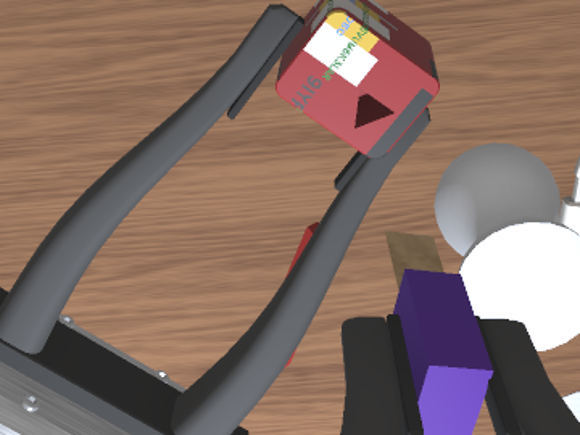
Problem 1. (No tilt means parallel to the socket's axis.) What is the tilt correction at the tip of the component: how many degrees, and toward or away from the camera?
5° away from the camera
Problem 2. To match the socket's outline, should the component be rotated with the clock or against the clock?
with
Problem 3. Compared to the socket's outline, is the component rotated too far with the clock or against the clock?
against
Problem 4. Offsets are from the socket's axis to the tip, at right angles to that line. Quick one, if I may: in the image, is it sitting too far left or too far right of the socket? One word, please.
right
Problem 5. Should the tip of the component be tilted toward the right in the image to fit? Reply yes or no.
yes
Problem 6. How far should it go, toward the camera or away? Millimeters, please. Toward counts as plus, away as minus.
+6.8 mm
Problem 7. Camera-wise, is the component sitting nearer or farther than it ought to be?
farther
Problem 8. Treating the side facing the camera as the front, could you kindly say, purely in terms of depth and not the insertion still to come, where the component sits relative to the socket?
Behind it
